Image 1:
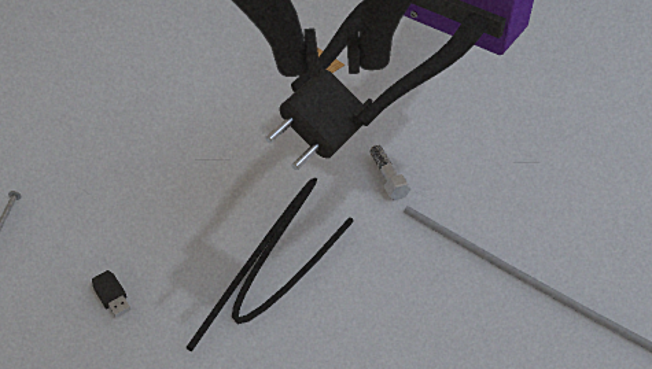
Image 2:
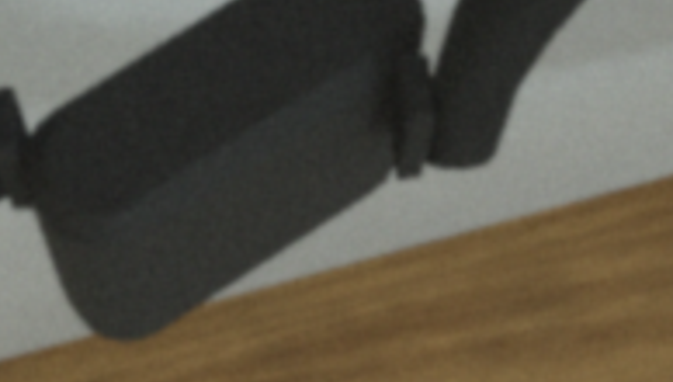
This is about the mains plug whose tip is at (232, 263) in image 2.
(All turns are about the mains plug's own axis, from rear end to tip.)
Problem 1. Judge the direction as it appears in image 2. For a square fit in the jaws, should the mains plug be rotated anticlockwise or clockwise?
clockwise

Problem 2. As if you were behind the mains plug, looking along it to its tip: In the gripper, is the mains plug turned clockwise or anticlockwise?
anticlockwise

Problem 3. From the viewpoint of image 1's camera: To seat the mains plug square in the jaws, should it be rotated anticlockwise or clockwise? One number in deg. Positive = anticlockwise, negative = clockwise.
29

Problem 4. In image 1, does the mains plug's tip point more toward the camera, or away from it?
toward
